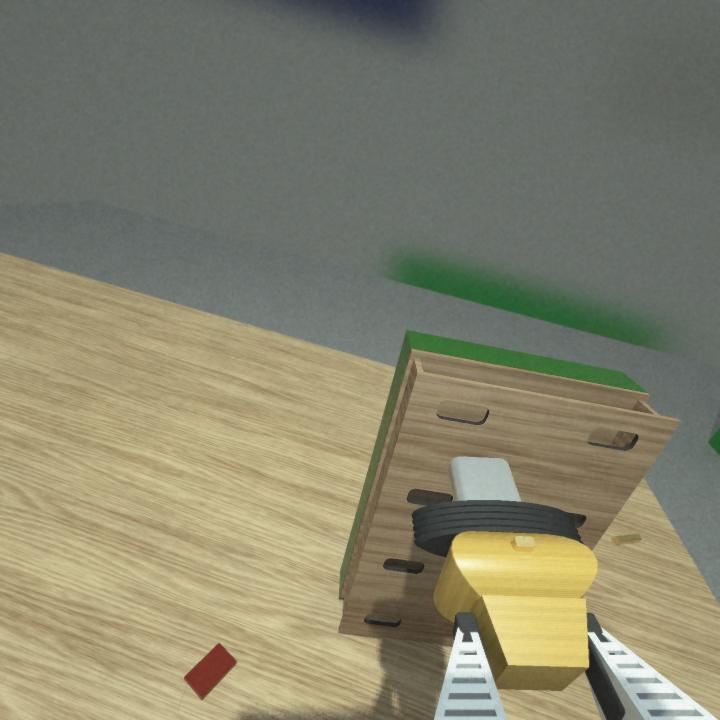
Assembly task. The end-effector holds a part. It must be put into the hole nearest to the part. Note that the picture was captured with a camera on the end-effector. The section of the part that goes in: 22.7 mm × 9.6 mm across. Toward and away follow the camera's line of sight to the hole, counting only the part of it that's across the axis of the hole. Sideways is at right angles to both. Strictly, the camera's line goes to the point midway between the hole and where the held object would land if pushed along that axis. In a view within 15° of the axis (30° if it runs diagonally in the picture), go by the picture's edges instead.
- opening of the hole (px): [462, 412]
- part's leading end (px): [477, 465]
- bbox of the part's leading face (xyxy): [449, 456, 505, 473]
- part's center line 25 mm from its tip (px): [493, 523]
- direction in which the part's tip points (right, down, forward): [0.01, -0.60, 0.80]
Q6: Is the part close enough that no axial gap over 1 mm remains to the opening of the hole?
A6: no
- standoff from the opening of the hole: 31 mm
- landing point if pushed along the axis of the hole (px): [460, 419]
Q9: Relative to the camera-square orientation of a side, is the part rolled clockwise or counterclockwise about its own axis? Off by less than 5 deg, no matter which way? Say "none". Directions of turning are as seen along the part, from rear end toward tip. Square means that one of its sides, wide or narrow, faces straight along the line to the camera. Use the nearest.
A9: clockwise
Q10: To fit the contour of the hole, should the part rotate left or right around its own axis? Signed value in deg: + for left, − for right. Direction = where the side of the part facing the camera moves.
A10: -8
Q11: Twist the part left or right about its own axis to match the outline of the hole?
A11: right
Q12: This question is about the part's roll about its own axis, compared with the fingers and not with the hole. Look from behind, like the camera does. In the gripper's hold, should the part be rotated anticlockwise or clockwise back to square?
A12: It should be rotated anticlockwise by 4 degrees.
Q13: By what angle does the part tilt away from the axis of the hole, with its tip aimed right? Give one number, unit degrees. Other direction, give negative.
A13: 4
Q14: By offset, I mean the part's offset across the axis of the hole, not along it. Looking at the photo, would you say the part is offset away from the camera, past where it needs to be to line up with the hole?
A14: Yes
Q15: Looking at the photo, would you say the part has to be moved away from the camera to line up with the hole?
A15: No
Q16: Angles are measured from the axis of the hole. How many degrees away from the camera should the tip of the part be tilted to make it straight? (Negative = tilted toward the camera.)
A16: 8°
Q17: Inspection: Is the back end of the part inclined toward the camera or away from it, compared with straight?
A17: The back end is inclined 8° away from the camera.
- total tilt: 9 deg
